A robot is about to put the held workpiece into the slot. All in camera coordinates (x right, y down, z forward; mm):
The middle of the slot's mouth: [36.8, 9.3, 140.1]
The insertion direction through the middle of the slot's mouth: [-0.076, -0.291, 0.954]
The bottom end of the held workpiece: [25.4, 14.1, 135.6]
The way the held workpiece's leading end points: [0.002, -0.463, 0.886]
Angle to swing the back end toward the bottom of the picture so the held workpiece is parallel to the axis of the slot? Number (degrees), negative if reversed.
-11
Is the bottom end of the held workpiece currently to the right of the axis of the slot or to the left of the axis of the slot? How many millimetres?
left, 11.8 mm
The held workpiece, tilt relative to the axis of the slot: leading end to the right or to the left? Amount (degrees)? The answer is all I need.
right, 4 degrees
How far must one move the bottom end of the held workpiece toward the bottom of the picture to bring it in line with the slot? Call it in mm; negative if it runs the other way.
-3.2
